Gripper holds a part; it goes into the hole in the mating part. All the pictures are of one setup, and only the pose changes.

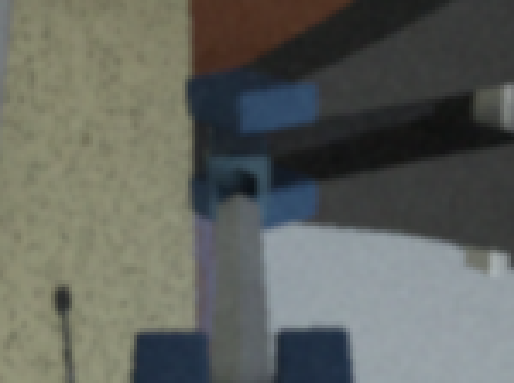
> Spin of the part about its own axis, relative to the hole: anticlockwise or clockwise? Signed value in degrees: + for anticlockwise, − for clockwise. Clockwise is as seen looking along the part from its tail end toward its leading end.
0
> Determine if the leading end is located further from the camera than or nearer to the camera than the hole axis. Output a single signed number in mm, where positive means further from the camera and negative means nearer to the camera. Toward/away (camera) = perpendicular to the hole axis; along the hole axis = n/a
0
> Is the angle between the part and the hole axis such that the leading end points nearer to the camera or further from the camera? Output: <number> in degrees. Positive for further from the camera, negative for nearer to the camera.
0
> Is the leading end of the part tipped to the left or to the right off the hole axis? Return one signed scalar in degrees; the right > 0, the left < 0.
0
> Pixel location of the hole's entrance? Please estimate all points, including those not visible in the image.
[238, 189]
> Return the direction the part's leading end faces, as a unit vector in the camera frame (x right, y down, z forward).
[0.00, -0.40, 0.91]

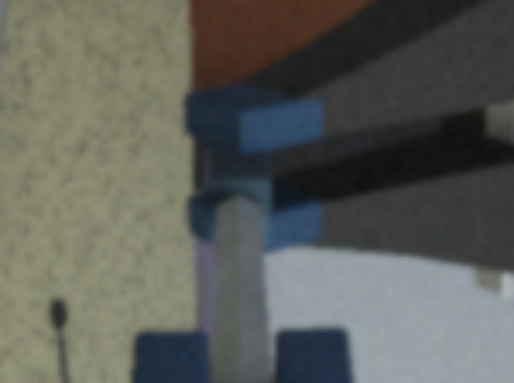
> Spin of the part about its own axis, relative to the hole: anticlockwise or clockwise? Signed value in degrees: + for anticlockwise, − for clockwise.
0
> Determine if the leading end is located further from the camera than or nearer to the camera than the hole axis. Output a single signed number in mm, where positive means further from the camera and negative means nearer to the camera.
0
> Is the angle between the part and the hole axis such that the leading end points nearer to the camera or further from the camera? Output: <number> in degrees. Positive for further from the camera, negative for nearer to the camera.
0
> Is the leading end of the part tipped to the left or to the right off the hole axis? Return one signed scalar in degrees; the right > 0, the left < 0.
0
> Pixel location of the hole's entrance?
[238, 213]
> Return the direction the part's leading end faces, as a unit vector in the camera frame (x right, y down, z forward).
[0.00, -0.40, 0.91]

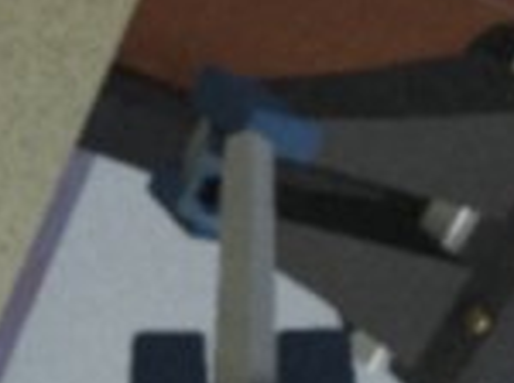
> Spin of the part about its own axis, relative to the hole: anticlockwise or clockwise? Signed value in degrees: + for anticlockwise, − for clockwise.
16
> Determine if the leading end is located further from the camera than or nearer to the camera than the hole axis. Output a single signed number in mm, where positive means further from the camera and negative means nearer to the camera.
-11
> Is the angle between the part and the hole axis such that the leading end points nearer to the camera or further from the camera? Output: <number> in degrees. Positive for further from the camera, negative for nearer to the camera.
-11
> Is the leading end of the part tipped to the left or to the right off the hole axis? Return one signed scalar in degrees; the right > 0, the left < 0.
1
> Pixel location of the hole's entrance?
[218, 195]
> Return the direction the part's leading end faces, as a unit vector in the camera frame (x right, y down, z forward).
[0.02, -0.57, 0.82]

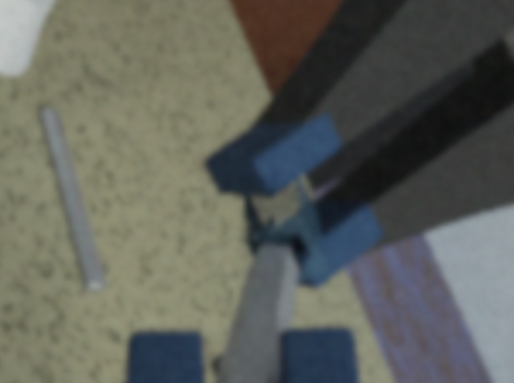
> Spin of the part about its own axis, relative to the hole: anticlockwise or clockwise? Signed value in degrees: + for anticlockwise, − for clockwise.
-2
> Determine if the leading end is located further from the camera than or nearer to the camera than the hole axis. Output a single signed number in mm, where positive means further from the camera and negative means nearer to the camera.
0
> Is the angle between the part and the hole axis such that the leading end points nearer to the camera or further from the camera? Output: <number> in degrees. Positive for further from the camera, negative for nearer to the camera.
9
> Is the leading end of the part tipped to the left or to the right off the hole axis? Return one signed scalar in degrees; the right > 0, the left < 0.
4
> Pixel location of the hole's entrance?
[286, 254]
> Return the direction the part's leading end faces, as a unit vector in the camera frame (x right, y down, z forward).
[0.09, -0.27, 0.96]

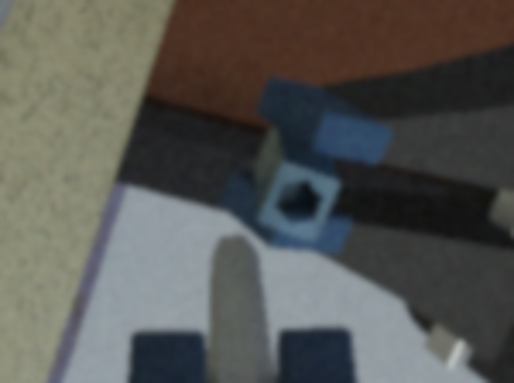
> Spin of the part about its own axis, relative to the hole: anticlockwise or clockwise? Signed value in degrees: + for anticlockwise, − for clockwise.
-1
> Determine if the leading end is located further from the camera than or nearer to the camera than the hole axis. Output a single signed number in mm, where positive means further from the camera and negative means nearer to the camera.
5
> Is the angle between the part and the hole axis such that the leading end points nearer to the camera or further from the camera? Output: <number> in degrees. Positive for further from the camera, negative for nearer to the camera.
5
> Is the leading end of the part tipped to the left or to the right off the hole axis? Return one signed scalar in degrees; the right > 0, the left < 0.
-1
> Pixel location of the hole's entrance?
[298, 202]
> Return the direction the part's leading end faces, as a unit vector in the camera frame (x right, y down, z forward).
[-0.01, -0.30, 0.95]

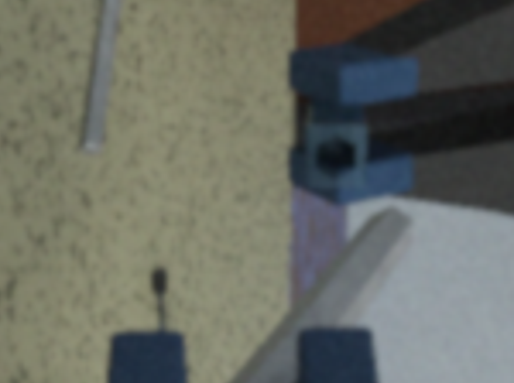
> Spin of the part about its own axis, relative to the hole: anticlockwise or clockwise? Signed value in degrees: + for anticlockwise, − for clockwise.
0
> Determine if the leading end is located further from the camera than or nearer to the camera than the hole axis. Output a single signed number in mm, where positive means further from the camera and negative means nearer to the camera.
5
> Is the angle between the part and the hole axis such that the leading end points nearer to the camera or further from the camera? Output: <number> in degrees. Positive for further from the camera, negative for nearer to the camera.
2
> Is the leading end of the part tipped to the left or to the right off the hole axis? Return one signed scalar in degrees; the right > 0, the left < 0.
16
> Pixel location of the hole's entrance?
[336, 157]
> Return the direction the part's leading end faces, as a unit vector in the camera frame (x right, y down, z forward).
[0.37, -0.37, 0.85]
